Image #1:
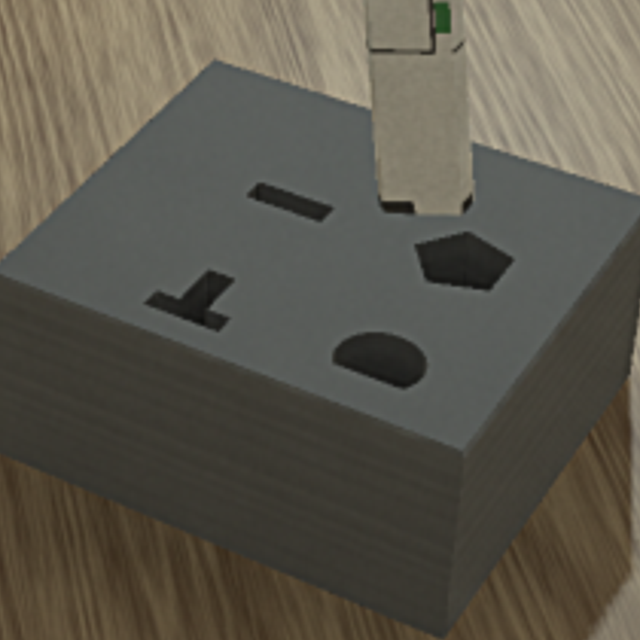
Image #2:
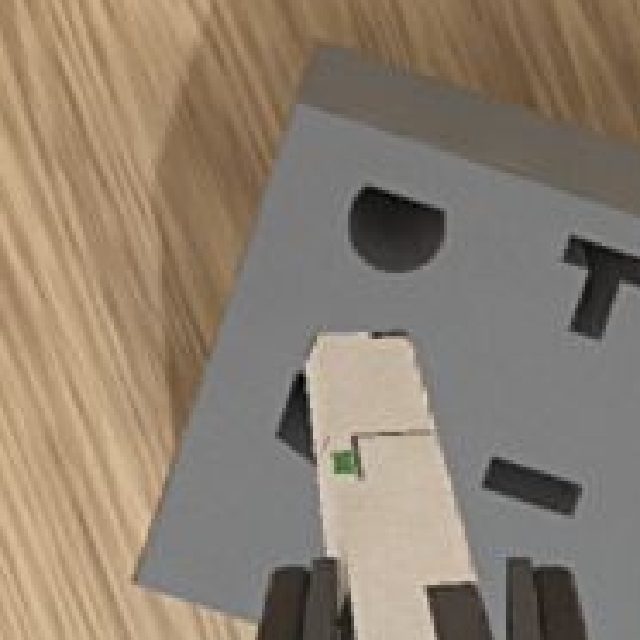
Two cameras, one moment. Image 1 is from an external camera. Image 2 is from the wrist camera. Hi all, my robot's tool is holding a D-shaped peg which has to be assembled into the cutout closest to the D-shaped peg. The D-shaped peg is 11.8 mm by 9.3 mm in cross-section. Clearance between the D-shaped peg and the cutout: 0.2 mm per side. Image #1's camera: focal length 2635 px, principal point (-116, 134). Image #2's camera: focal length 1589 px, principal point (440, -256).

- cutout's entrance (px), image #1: (379, 361)
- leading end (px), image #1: (426, 202)
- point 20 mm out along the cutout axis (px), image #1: (391, 236)
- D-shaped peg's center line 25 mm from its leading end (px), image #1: (415, 33)
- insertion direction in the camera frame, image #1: [0.03, 0.83, 0.56]
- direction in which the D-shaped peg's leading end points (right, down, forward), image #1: [0.16, 0.83, 0.53]
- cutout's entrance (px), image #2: (396, 224)
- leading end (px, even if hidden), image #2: (359, 360)
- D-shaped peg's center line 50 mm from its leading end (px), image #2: (412, 629)
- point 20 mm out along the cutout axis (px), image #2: (391, 286)
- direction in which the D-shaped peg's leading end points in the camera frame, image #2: [-0.13, -0.03, 0.99]
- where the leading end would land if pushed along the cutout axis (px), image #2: (368, 290)
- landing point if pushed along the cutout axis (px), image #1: (414, 327)
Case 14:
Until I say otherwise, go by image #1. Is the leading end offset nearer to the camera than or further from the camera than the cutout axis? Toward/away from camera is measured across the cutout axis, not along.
further
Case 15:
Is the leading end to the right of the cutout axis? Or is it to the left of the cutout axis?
right
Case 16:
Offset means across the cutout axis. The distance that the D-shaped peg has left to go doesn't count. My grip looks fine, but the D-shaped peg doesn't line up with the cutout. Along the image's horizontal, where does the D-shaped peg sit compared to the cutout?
To the right of it.
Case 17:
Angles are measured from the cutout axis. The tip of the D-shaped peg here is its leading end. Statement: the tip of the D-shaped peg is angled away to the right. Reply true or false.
true
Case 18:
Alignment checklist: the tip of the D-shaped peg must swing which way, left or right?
left
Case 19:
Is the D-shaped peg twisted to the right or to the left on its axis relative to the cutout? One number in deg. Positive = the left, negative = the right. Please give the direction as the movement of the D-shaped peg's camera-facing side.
-19
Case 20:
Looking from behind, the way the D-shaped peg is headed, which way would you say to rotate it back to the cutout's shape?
Clockwise.
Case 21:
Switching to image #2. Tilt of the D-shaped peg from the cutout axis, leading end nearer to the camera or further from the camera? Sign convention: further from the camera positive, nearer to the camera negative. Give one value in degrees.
+1
